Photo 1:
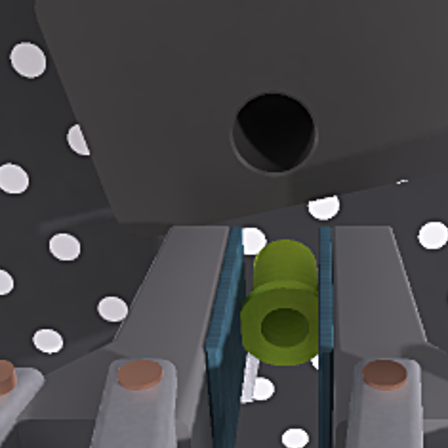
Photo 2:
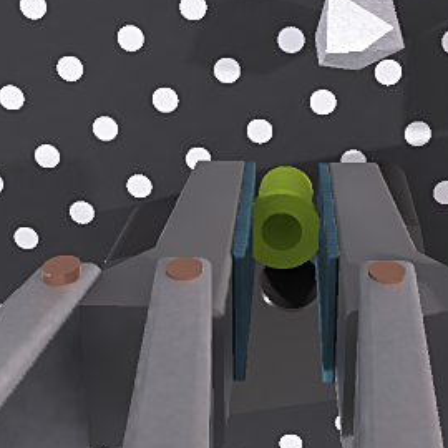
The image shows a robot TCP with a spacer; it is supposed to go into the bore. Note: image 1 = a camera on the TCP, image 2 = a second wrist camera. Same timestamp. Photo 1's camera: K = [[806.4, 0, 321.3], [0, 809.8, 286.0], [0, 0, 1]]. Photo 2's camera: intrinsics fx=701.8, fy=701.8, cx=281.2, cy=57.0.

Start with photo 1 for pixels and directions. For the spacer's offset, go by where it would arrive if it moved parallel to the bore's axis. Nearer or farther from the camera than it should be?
farther
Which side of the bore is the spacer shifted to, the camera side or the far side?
The far side, 21.4 mm.
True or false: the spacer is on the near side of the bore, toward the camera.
False
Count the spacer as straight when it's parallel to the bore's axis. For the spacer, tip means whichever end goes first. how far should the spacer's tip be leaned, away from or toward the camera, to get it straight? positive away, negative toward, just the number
+2°
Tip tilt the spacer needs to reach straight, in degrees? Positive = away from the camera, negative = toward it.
+2°
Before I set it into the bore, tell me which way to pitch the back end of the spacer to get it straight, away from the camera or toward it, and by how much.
Toward the camera by 2°
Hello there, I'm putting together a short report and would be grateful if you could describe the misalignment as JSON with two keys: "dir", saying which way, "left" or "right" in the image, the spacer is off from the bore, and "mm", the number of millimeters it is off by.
{"dir": "right", "mm": 1.9}
